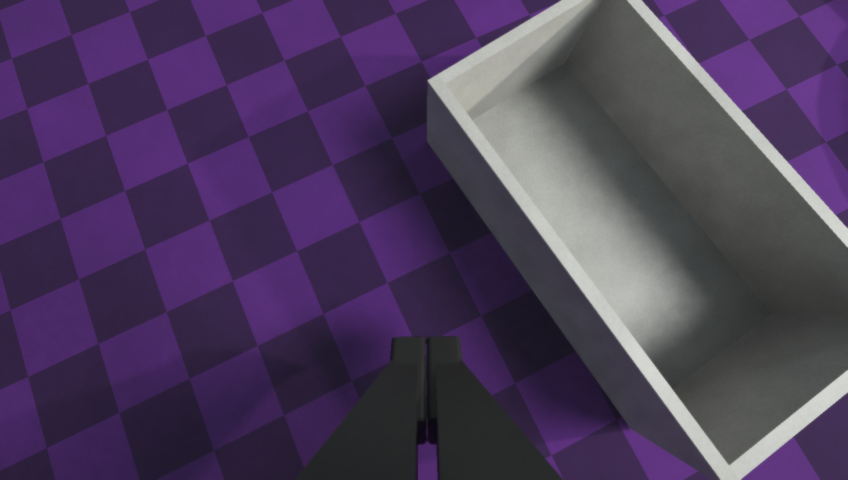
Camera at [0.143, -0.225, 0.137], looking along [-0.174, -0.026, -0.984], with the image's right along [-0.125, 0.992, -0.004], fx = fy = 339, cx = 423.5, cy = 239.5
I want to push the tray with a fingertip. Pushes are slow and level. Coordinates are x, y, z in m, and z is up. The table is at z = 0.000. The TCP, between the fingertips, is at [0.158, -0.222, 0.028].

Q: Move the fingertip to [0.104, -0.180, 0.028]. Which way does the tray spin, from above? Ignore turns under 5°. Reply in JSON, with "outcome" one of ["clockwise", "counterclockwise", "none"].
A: {"outcome": "clockwise"}
